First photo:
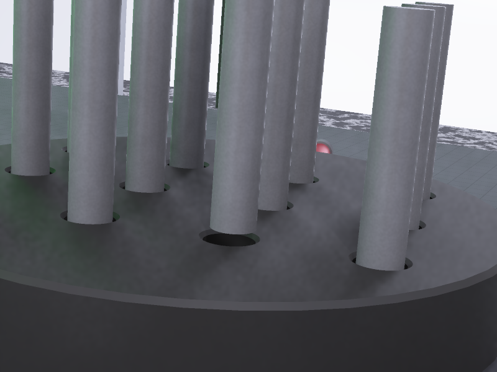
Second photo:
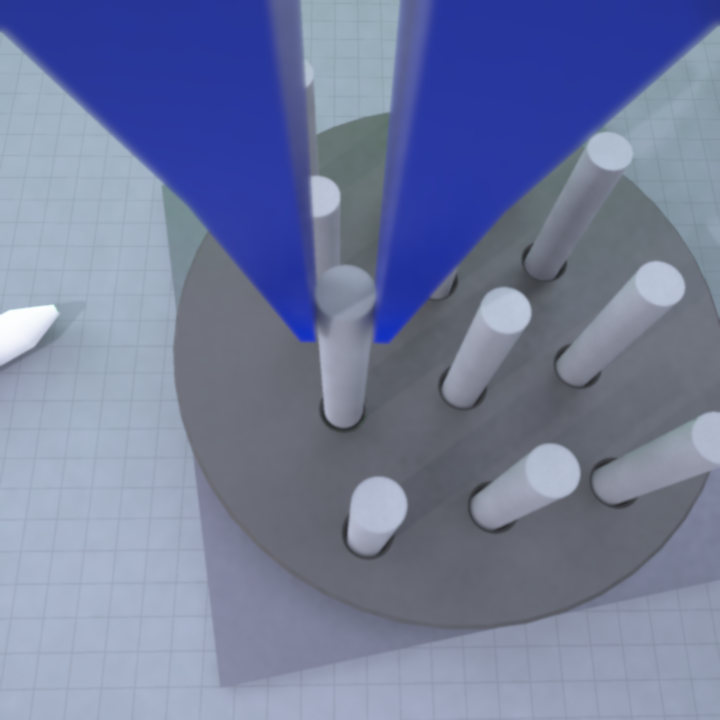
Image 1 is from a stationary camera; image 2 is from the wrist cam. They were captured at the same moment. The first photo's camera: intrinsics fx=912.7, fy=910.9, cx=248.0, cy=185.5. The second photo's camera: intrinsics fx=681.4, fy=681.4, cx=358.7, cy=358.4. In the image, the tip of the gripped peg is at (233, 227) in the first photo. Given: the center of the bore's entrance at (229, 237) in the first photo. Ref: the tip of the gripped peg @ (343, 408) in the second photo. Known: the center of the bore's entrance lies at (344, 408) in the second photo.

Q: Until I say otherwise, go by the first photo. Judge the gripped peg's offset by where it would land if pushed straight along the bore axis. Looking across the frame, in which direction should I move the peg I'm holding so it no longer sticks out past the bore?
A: To the left.
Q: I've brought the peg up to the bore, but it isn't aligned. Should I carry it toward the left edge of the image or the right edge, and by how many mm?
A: The left edge, 0.8 mm
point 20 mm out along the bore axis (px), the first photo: (234, 163)
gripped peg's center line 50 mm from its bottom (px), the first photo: (247, 36)
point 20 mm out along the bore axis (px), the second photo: (344, 390)
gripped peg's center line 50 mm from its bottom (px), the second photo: (344, 356)
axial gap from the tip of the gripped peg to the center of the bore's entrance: 2.8 mm
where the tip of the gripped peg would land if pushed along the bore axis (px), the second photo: (343, 411)
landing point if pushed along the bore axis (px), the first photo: (232, 237)
